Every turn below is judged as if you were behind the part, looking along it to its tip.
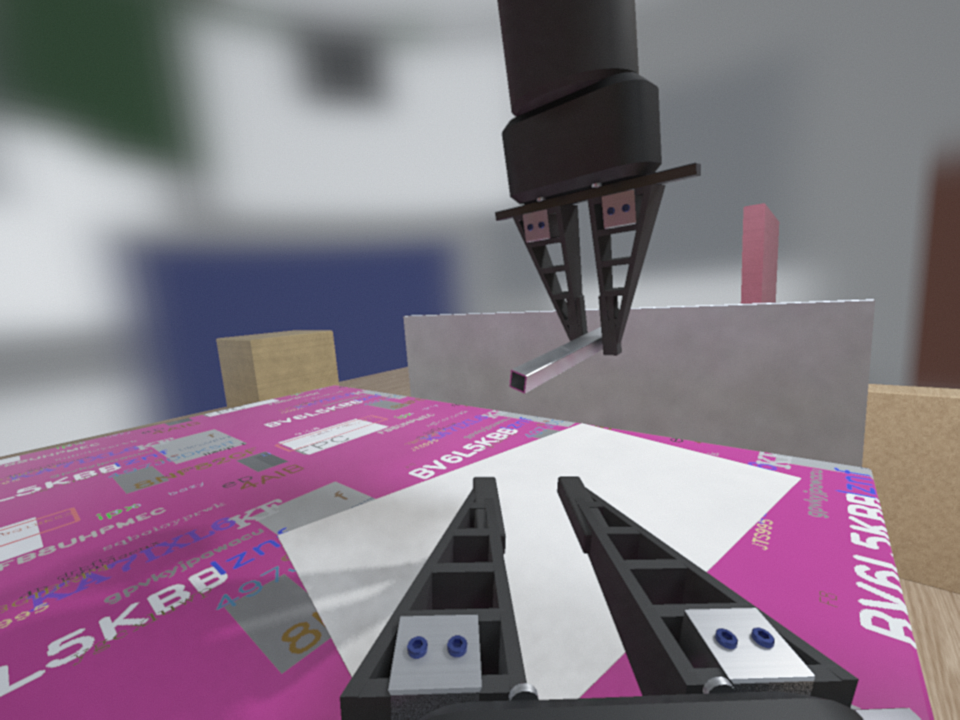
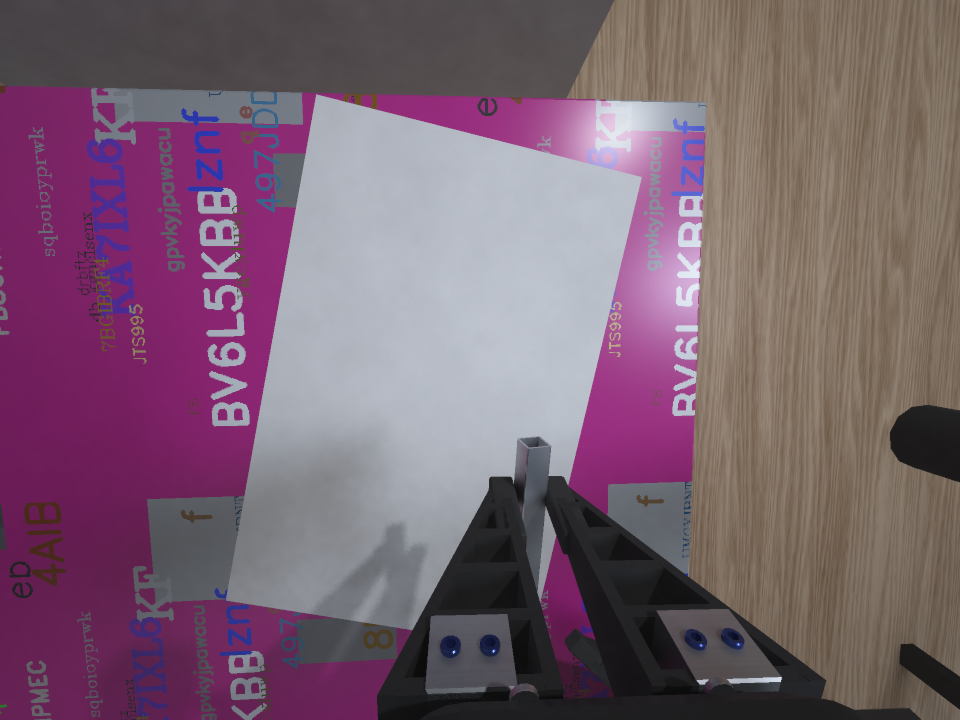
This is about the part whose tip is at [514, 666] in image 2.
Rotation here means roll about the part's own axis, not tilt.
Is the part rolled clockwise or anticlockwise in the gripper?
Anticlockwise
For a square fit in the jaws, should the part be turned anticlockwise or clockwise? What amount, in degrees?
Clockwise, 16 deg
